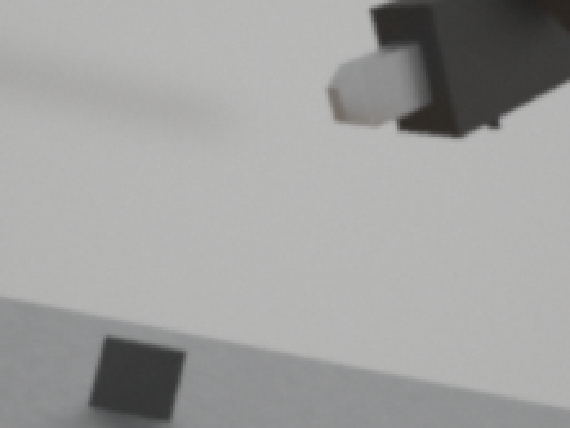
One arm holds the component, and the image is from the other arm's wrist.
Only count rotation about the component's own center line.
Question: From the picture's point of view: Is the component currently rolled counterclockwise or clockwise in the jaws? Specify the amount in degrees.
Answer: 15° clockwise

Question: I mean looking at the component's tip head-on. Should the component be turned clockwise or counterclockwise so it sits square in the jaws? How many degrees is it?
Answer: 15° counterclockwise
